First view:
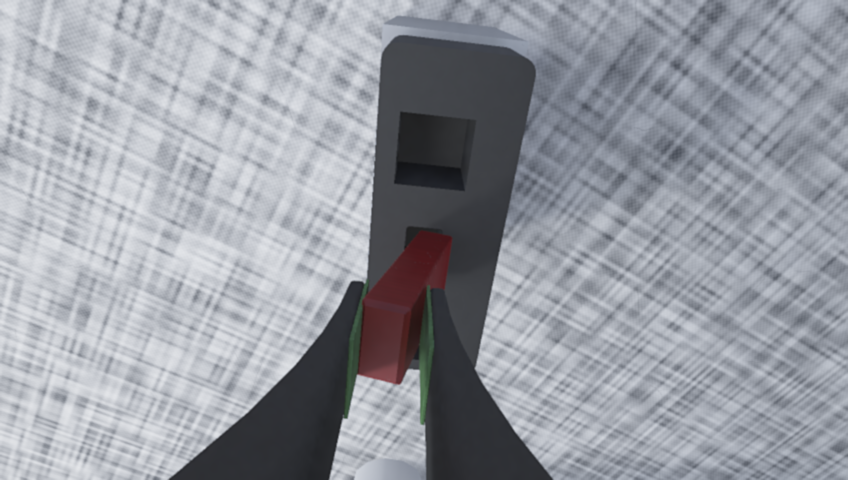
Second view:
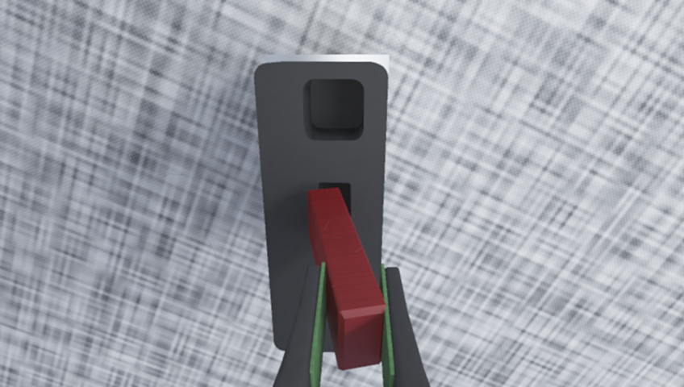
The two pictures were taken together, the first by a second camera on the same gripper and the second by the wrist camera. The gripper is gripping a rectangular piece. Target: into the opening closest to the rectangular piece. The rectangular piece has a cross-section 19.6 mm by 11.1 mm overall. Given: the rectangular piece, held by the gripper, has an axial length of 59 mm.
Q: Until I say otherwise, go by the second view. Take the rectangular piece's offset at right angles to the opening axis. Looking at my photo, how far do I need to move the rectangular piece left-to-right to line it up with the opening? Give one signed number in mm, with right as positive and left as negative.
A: +3.8 mm
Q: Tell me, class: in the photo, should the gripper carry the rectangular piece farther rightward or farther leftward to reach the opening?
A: It should carry it farther rightward.
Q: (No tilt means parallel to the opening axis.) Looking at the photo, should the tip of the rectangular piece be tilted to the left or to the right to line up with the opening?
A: To the right.
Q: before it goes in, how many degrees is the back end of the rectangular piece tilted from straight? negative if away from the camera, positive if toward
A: -6.8°
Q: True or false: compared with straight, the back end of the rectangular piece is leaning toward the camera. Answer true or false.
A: false
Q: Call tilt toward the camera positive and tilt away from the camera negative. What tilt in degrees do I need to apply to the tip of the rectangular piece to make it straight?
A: -6.8°
